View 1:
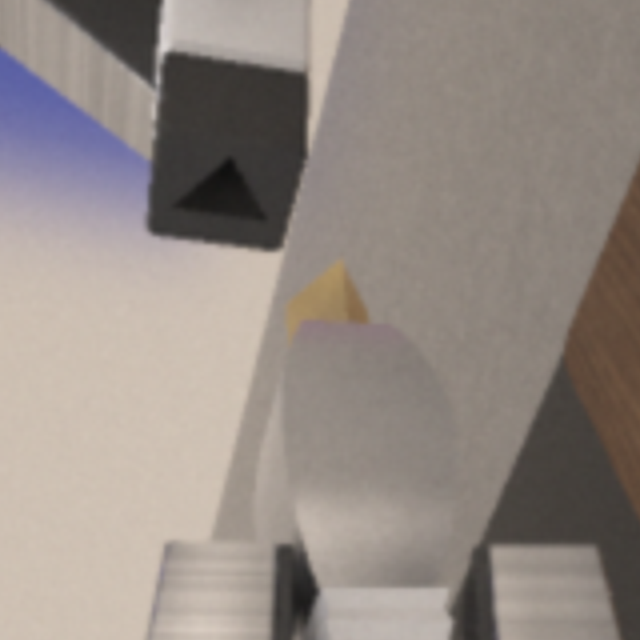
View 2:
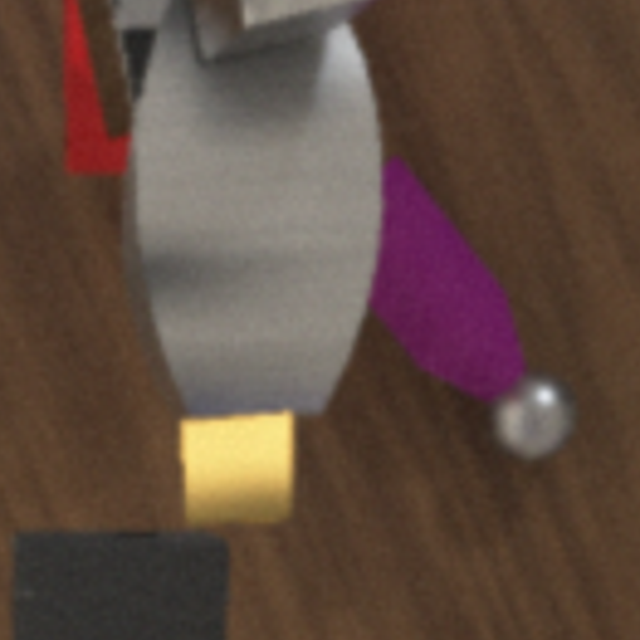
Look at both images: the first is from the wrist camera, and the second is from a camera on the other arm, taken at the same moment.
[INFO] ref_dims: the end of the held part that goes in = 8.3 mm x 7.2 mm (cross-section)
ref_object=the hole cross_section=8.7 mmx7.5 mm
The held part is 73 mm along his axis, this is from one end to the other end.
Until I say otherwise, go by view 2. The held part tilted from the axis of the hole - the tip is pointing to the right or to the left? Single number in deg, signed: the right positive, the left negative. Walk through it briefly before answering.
Tip at (250, 521)
30 mm back along its center line: (241, 88)
If it were straight, that would be at (269, 79)
The difference has a component of 27.0 px to the left
At about 14.29 px/mm, that's 27.0 / 14.29 = 1.9 mm
Its rear end leans asin(1.9 / 30) = 4° that way, so its tip points to the right
=> 4

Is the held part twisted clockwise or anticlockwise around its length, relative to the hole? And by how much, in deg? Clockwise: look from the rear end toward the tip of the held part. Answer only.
anticlockwise, 1 degree

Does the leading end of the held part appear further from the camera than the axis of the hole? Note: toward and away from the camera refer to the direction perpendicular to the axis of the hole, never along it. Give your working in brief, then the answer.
View 2: tip at (250, 521), hole at (117, 533)
View 1: tip at (331, 290), hole at (223, 196)
Let g be the gap along the axis, d the offset away from view 2's camera, and s the offset to the right in view 2
s ≈ 9.4 mm
In view 2 it looks 1.0 mm out along the axis: 1.0 g + 0.05 d = 1.0
In view 1 it looks 10.8 mm across the axis (right is positive): 0.98 d - 0.19 s = 10.8
Solving: g = 0.4 mm, d = 12.8 mm
=> yes

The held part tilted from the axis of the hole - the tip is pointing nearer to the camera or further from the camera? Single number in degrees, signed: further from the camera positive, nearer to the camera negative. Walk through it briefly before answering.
If it were straight, the held part would be seen about 88° from end-on
It's seen about 92° from end-on
Its rear end leans 92 - 88 = 4° further from the camera, so its tip points nearer to the camera
=> -4

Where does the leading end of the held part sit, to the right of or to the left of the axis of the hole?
right

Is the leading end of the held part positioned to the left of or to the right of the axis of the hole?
right
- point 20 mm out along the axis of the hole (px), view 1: (214, 395)
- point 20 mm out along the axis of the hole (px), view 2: (124, 213)
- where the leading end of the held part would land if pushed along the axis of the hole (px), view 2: (249, 527)
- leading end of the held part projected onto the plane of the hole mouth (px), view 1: (331, 286)
